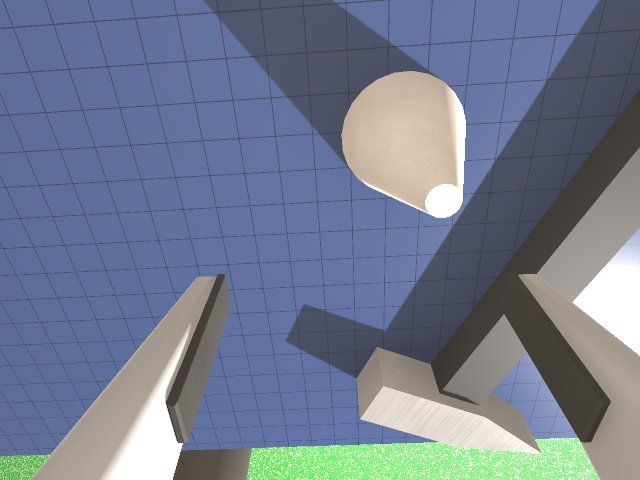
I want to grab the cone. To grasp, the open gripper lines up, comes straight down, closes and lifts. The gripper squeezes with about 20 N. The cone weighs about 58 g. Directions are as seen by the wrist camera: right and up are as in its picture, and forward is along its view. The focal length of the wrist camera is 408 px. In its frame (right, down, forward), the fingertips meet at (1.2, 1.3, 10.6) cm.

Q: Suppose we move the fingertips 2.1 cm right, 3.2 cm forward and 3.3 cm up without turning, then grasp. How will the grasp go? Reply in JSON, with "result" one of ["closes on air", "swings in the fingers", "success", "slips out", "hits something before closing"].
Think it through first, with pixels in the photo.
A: Open fingertips: (312, 181) and (523, 179)
Their height above the table: 4.8 cm
Way in: clear.
The fingers overlap it by 2.2 cm from their tips.
Width at the pads: 2.3 cm
Once gripped, the pads press on it about 15° from head-on.
Weight: about 58 g
Center of mass: (412, 151), 0.2 cm horizontally from the middle of where it's gripped
The pads can hold that.
Answer: {"result": "success"}

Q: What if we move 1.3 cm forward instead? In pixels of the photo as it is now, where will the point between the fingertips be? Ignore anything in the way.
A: (360, 284)
